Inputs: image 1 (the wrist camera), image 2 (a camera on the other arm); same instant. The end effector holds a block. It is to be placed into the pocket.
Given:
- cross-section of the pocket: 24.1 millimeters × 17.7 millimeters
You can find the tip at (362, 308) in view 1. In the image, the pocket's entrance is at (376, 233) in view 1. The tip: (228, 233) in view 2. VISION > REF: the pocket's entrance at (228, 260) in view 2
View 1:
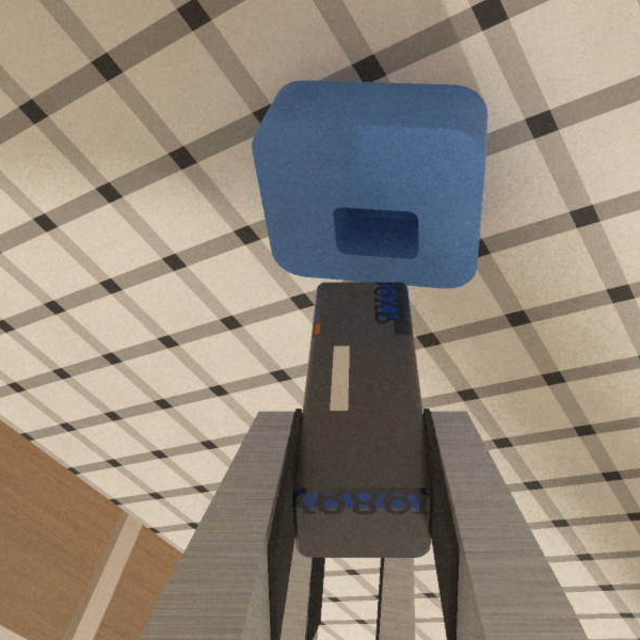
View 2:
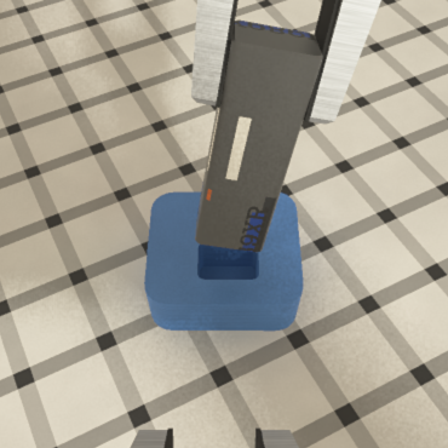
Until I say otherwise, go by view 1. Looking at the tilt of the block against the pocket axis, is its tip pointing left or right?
Left

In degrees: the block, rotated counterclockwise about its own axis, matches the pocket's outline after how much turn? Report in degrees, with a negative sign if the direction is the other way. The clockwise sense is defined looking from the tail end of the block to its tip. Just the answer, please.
+1.8

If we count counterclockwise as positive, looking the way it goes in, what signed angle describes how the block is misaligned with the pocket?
-1.8°

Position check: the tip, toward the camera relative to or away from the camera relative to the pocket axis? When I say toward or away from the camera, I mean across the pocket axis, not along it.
Away

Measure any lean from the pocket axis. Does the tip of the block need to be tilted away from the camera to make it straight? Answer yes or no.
no
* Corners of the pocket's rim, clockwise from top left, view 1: (332, 206), (418, 212), (418, 259), (337, 253)
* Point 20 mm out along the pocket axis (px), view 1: (364, 283)
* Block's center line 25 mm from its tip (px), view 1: (362, 369)
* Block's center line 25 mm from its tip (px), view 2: (243, 173)
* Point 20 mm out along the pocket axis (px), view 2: (228, 229)
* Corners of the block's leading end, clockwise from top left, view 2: (198, 215), (258, 224), (260, 252), (196, 243)
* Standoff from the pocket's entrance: 24 mm
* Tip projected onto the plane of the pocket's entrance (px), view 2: (228, 271)
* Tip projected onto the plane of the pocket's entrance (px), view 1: (376, 246)

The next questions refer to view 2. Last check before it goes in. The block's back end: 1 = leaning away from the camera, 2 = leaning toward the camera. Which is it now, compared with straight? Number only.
1

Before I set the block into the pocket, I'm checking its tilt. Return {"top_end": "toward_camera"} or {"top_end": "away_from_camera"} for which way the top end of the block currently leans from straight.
{"top_end": "away_from_camera"}
